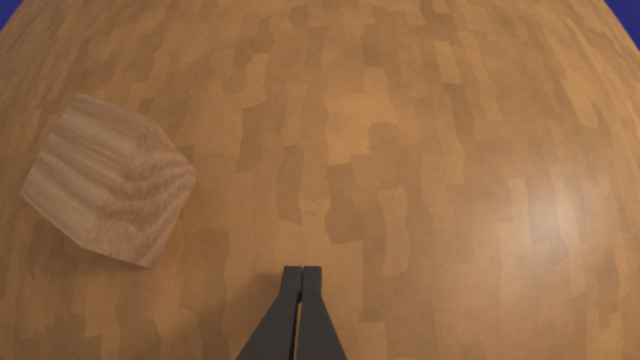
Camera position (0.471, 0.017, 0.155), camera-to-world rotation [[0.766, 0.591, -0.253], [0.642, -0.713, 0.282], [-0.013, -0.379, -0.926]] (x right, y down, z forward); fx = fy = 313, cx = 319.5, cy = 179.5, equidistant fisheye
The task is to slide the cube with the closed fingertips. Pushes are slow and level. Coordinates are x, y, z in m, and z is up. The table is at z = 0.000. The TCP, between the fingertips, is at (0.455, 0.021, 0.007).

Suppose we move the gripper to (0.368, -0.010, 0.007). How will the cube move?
It slides along with almost no turn.

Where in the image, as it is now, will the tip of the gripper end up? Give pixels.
(148, 205)

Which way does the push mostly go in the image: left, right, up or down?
left
